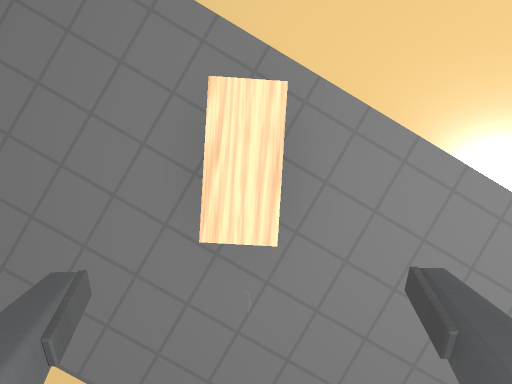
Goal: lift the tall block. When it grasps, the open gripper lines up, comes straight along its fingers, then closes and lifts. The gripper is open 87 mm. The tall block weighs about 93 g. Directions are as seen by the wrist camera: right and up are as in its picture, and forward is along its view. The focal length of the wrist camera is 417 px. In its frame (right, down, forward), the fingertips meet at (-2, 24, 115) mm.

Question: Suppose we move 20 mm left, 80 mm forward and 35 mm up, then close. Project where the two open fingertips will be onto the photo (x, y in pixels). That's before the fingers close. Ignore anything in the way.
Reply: (115, 170) and (301, 169)

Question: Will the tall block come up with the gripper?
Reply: Yes.

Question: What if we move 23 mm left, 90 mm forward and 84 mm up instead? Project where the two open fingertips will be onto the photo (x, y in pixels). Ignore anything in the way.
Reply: (117, 69) and (295, 70)

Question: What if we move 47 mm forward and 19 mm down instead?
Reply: (138, 304) and (363, 301)

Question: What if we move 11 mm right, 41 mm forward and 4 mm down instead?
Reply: (164, 269) and (395, 266)

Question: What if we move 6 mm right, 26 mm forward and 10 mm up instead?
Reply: (137, 235) and (394, 232)
